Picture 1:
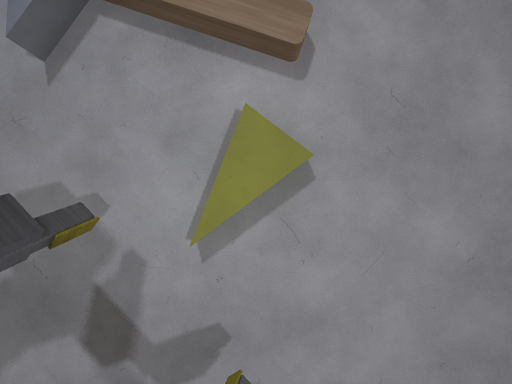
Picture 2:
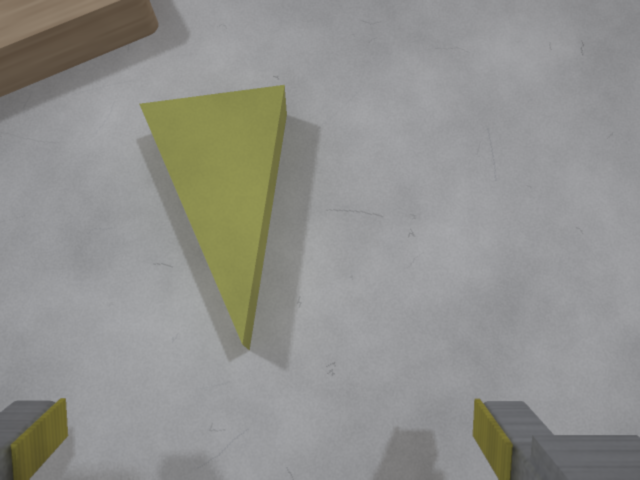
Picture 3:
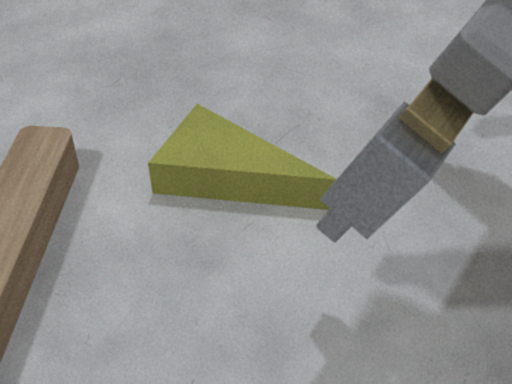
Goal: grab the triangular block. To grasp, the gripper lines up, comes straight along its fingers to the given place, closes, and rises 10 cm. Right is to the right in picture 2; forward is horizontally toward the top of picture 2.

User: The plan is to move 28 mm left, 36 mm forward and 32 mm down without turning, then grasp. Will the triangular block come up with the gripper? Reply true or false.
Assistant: true
